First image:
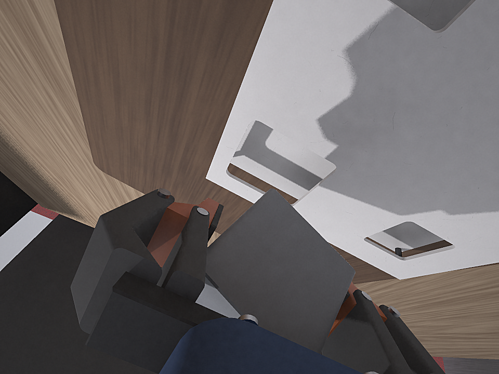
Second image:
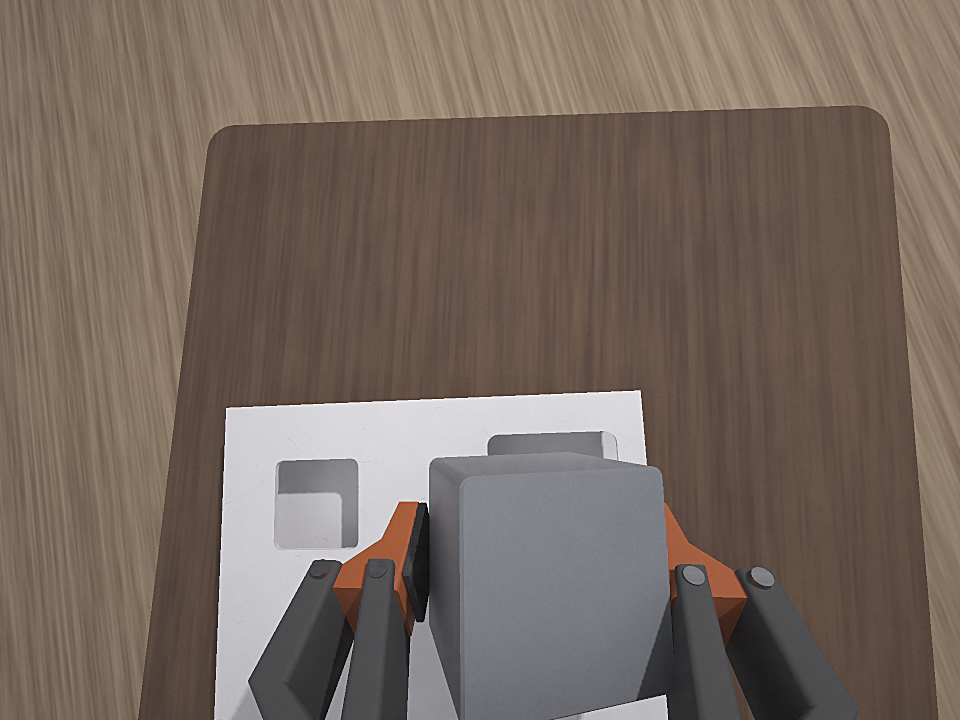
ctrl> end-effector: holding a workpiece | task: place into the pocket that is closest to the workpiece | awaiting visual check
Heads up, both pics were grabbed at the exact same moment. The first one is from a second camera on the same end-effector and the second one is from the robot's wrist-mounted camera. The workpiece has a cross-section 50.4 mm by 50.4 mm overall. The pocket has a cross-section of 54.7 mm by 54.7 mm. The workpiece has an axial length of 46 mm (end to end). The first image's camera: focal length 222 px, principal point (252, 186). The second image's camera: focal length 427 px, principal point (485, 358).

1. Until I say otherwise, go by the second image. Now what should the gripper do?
Swing the workpiece's back end 21 deg left, pivoting on its leading end. Move the workpiece 17.7 mm right and 2.8 mm up in the image. Then push it straight in.
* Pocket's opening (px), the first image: (274, 171)
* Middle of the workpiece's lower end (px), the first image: (285, 243)
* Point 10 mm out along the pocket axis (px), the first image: (270, 182)
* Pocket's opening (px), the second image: (554, 499)
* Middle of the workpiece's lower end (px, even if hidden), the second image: (507, 534)
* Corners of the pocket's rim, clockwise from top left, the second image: (486, 435), (616, 430), (626, 568), (491, 568)
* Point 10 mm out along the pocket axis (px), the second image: (555, 504)
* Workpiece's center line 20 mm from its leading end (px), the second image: (530, 554)
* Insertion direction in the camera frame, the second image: [0.09, 0.12, 0.99]
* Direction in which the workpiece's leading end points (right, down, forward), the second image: [-0.27, 0.13, 0.95]
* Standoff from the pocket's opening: 43.2 mm
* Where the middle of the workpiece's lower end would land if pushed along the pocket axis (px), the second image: (511, 505)
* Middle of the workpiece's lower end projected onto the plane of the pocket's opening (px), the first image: (300, 182)

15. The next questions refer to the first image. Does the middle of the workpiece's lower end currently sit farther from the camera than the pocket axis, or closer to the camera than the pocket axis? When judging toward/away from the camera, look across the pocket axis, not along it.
Farther

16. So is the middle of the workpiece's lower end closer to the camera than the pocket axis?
No

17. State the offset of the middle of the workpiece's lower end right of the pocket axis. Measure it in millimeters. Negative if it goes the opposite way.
17.6

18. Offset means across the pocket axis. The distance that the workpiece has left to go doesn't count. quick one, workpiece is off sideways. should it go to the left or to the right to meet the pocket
to the left
